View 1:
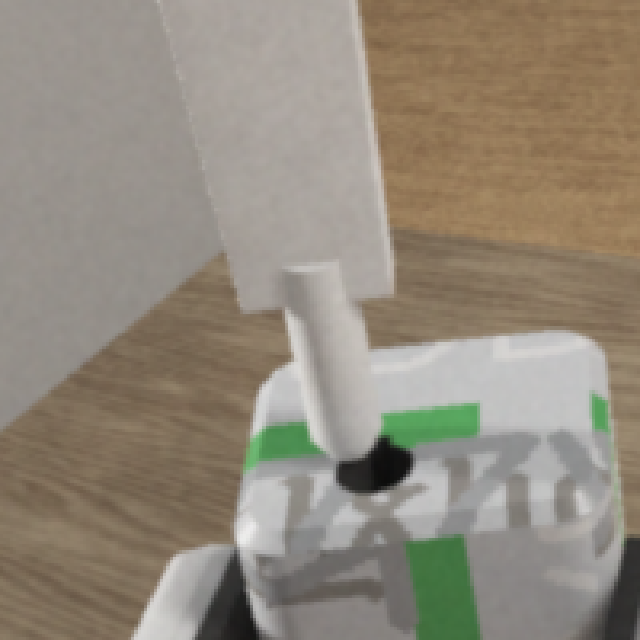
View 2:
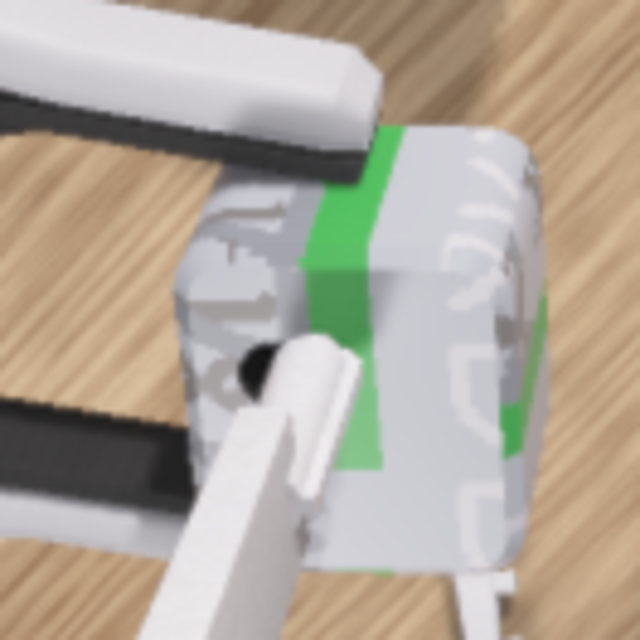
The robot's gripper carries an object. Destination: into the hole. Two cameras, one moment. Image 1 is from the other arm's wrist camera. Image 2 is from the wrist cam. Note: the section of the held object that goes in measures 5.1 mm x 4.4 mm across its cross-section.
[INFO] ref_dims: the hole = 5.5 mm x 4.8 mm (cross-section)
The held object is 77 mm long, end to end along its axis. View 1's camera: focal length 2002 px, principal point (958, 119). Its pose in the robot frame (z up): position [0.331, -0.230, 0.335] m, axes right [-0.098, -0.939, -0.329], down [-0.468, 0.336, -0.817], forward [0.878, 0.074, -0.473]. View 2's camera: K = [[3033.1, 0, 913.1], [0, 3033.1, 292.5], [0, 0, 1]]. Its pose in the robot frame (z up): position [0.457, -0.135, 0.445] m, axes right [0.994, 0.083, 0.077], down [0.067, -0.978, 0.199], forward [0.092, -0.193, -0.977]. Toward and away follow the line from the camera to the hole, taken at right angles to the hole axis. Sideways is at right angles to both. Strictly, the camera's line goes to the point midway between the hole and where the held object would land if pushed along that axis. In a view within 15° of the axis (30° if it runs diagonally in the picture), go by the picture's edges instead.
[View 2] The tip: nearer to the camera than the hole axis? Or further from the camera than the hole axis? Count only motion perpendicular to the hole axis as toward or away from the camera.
nearer

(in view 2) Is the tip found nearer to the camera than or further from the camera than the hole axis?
nearer

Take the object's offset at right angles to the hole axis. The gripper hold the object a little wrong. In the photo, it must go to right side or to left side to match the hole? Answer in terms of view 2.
Left side

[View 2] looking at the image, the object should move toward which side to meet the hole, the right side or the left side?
the left side

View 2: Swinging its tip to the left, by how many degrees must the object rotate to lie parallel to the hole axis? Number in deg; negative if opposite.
1
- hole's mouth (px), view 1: (374, 468)
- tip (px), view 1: (350, 445)
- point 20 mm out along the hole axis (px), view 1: (324, 207)
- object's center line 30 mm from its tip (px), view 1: (269, 43)
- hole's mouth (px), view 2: (280, 377)
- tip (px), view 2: (317, 355)
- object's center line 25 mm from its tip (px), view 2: (225, 610)
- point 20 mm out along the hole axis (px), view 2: (212, 576)
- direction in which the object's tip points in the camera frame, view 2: [0.02, -0.51, 0.86]
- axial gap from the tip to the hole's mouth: 0.2 mm
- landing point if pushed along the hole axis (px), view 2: (317, 354)
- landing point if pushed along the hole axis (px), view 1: (350, 447)
